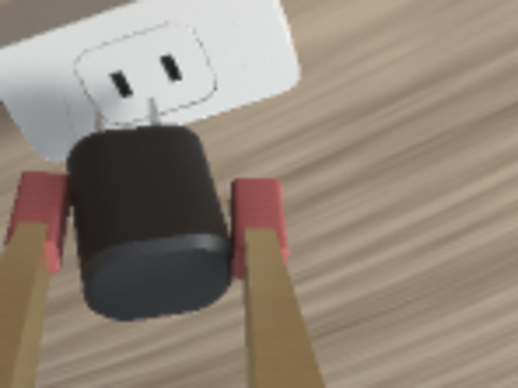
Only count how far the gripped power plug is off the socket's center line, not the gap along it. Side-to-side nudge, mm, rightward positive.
5 mm
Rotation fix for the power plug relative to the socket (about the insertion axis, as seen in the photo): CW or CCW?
CCW
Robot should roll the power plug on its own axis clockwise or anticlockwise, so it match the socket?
anticlockwise
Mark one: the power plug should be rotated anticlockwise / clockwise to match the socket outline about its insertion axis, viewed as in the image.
anticlockwise
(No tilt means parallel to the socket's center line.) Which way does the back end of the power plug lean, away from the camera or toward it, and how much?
Away from the camera, 3 degrees.
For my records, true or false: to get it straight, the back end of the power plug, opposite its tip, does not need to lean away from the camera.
True
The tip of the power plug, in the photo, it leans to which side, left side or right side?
left
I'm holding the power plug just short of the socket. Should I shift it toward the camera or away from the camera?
I should shift it toward the camera.
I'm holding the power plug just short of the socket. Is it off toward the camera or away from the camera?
It's off away from the camera.
